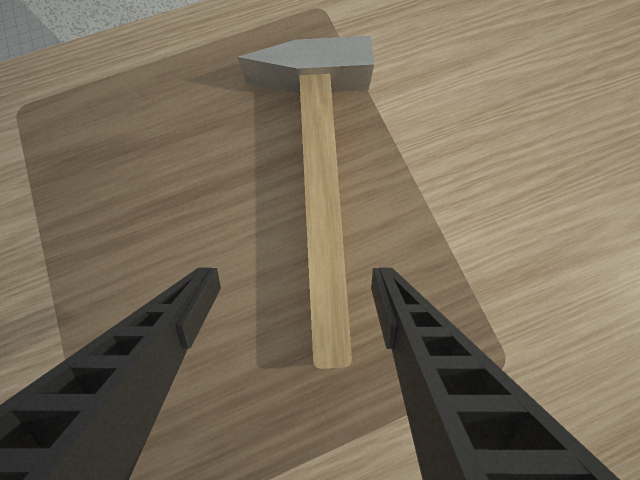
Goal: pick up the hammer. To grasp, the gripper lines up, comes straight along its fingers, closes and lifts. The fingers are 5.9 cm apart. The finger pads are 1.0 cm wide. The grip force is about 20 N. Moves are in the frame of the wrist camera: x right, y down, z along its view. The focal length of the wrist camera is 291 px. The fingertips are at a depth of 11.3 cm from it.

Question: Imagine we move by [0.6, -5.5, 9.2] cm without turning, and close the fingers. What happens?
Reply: It swings in the fingers, since they grip too far from its center of mass.
